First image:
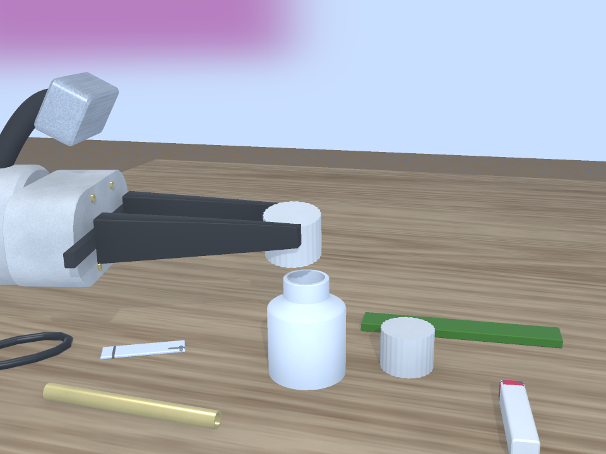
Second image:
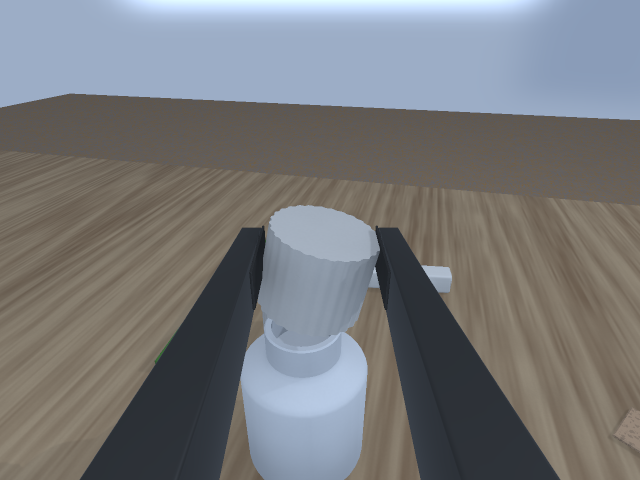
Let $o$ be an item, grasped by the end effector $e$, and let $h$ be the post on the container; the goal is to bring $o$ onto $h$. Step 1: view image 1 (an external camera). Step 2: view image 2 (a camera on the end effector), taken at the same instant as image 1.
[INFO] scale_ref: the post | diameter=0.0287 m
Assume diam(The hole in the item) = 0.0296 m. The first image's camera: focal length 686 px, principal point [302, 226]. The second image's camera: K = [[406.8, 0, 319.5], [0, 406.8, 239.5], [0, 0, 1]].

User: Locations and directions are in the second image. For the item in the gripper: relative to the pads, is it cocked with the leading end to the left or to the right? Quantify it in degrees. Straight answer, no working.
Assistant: 12° left
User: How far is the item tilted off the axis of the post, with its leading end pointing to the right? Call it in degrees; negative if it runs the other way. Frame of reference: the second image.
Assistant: -12
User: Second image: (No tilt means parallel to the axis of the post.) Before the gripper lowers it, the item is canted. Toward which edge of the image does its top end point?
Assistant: Right
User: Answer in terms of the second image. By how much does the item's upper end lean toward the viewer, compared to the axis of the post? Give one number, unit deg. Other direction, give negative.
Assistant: 1
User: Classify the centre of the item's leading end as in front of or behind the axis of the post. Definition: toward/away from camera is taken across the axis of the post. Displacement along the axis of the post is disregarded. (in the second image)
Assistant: in front
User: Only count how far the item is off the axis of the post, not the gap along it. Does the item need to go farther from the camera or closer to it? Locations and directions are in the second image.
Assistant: Farther from the camera, by 7.6 mm.
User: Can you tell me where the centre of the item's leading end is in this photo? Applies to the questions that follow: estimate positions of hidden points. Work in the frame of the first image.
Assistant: [293, 253]
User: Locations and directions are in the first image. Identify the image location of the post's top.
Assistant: [306, 277]
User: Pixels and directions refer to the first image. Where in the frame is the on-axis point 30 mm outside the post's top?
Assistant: [305, 230]
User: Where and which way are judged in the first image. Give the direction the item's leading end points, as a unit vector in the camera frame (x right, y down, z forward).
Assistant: [0.02, 0.88, 0.48]
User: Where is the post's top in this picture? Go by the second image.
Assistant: [303, 324]
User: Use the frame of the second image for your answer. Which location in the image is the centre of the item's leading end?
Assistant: [308, 300]
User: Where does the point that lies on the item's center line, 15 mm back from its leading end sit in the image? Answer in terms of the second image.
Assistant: [318, 263]
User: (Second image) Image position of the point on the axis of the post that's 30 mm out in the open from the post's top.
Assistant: [301, 254]
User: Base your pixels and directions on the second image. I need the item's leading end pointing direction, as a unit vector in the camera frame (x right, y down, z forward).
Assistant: [-0.21, 0.86, 0.47]
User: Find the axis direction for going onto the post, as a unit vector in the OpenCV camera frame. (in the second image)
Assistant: [0.00, 0.88, 0.48]
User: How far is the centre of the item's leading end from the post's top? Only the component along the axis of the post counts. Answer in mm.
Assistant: 16.5 mm
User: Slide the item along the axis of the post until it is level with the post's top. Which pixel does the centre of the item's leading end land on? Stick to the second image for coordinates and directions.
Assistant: [309, 338]
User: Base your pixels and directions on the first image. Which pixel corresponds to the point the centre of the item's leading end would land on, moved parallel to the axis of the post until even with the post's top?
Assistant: [293, 278]
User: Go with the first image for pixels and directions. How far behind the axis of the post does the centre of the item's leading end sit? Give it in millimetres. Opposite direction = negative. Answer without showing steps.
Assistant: -2.1
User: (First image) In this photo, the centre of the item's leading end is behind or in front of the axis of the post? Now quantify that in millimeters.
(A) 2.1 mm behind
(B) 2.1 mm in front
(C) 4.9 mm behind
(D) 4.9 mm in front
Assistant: B
